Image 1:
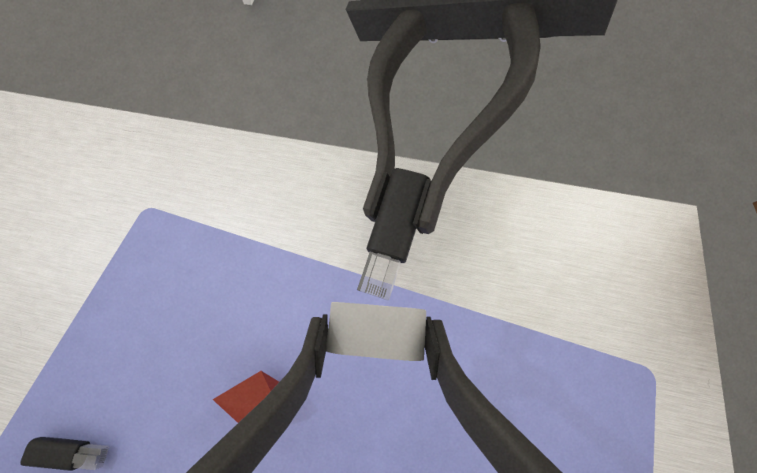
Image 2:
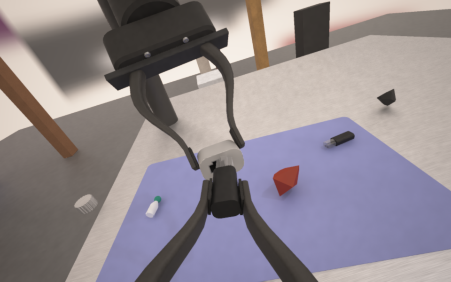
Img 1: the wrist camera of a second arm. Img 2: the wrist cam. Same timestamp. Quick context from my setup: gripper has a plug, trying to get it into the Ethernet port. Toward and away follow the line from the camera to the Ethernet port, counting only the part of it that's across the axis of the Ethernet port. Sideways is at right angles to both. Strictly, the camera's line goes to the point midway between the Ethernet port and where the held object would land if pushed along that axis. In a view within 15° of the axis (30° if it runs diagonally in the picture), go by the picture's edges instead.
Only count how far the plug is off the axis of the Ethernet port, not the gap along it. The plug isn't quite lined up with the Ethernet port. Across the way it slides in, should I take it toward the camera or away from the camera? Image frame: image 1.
away

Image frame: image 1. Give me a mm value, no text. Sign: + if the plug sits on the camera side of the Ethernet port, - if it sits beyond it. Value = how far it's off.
4

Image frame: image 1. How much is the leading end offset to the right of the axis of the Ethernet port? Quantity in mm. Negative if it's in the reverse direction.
-7

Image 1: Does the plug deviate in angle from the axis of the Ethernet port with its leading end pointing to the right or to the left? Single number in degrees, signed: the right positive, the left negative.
-13

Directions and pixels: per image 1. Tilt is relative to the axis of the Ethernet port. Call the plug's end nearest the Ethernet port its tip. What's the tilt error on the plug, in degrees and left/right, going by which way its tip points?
13° left

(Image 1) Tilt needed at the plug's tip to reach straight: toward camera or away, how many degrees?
Toward, 3°
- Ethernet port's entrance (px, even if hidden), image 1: (390, 307)
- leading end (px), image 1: (373, 295)
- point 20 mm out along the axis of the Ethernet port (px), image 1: (393, 254)
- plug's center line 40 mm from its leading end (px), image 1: (405, 196)
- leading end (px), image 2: (224, 161)
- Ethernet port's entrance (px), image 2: (217, 166)
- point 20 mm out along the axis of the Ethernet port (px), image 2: (223, 181)
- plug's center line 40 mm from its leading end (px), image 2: (225, 198)
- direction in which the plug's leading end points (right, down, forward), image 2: [-0.01, -0.41, 0.91]
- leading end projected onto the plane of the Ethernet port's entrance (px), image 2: (223, 159)
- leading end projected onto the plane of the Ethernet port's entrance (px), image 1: (372, 305)

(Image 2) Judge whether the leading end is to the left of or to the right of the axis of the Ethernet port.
right

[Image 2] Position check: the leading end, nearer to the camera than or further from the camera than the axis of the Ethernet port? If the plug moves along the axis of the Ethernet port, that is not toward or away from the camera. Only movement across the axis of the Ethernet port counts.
nearer

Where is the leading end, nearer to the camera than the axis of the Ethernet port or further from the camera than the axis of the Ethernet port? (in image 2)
nearer
